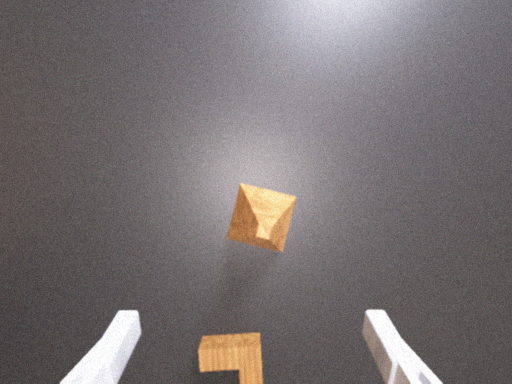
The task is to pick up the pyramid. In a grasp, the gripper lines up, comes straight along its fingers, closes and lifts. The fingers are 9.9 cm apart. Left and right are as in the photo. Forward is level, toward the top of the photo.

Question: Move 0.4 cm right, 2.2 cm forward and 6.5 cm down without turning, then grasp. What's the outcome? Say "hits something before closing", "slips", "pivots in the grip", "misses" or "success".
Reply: success
